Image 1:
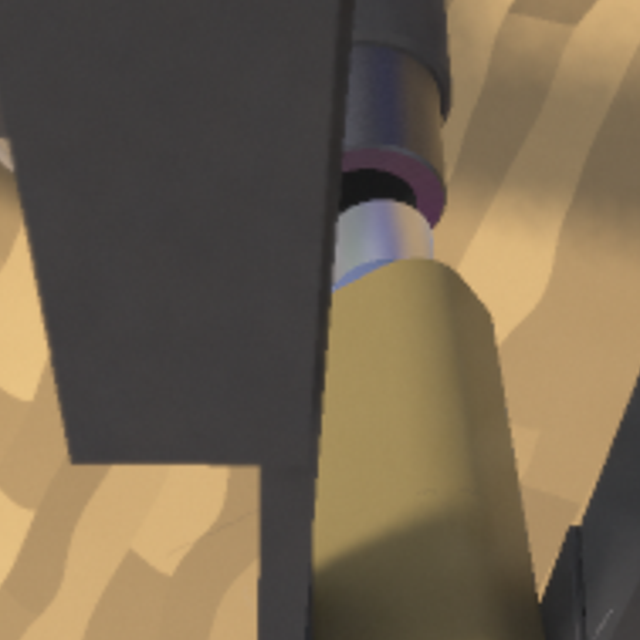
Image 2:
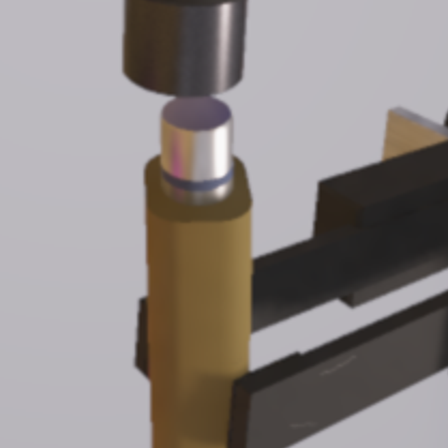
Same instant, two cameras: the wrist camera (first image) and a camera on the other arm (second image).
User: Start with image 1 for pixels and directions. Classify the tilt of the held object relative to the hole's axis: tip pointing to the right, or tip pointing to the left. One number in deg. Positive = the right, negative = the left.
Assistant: -3
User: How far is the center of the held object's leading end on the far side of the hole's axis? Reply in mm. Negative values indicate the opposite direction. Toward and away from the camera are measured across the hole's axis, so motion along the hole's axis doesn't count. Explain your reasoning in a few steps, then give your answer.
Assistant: Image 1: tip at x=377, y=240, hole at x=362, y=207
Image 2: tip at x=196, y=112, hole at x=182, y=72
Let g be the gap along the axis, d the offset away from image 1's camera, and s the offset to the right in image 1
s ≈ 1.4 mm
In image 1 it looks 3.5 mm out along the axis: 0.74 g + 0.67 d = 3.5
In image 2 it looks 2.5 mm across the axis (right is positive): -0.83 d - 0.56 s = 2.5
Solving: g = 8.3 mm, d = -4.0 mm
Answer: -4.0
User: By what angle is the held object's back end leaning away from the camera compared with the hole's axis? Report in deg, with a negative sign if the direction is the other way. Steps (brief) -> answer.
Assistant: If it were straight, the held object would be seen about 49° from end-on
It's seen about 44° from end-on
Its back end leans 49 - 44 = 5° nearer to the camera, so its tip points further from the camera
Answer: -5
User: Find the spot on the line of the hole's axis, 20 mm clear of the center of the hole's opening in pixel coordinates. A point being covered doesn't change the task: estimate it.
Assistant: x=369, y=351
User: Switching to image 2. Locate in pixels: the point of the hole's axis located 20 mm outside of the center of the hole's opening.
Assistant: x=177, y=186
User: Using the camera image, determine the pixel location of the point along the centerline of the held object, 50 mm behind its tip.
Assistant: x=197, y=356
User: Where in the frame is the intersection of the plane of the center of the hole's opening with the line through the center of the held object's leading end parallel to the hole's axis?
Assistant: x=198, y=64
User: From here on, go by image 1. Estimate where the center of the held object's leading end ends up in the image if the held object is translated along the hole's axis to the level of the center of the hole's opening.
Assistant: x=374, y=181
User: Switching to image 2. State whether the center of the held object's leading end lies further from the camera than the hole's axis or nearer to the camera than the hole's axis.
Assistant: further
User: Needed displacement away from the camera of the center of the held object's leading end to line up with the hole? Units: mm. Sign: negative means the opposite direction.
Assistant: -3.4
